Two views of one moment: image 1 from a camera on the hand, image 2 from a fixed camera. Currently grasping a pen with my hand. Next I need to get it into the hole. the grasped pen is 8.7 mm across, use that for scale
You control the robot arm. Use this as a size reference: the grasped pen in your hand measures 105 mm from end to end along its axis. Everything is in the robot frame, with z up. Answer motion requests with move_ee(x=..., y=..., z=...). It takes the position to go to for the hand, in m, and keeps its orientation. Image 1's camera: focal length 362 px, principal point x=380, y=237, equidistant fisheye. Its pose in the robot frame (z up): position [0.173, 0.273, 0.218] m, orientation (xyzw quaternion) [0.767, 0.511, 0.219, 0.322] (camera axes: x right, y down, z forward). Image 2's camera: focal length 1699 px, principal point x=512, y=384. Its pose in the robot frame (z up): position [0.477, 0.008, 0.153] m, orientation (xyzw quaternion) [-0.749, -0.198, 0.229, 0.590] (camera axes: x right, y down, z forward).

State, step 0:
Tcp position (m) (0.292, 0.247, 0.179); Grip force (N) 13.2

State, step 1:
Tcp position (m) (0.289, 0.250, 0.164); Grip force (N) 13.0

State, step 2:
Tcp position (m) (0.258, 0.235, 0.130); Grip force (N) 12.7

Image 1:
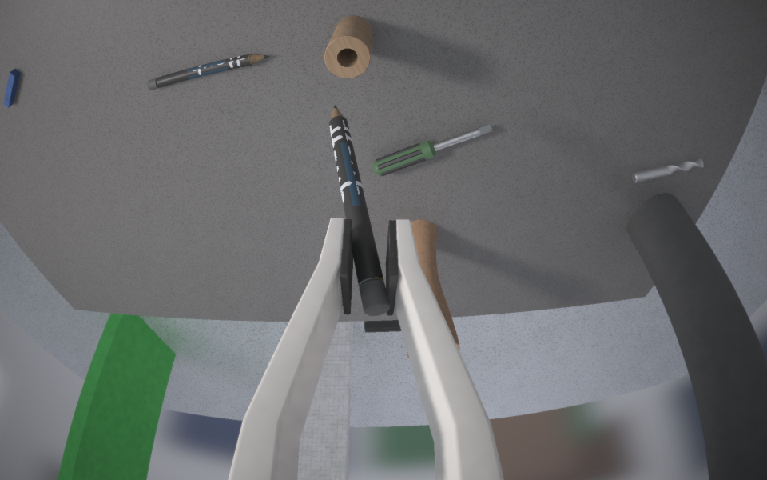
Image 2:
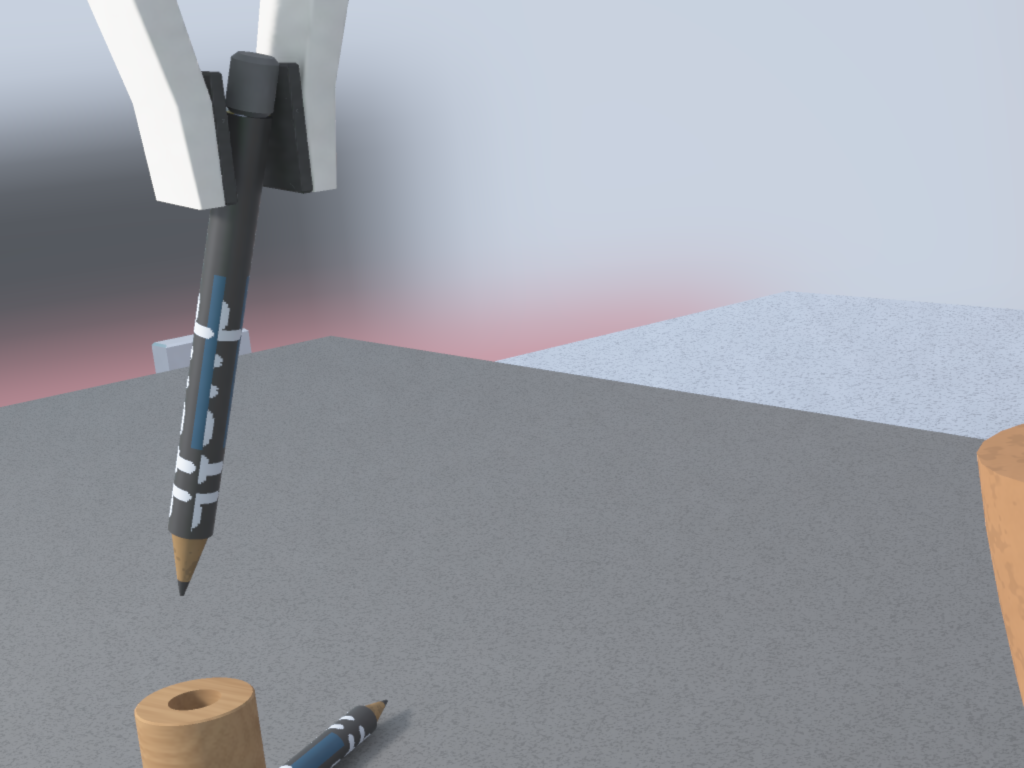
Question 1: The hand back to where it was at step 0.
move_ee(x=0.292, y=0.247, z=0.179)
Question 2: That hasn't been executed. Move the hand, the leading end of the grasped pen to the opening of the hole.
move_ee(x=0.245, y=0.246, z=0.102)
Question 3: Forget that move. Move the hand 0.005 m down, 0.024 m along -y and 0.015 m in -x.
move_ee(x=0.243, y=0.211, z=0.125)
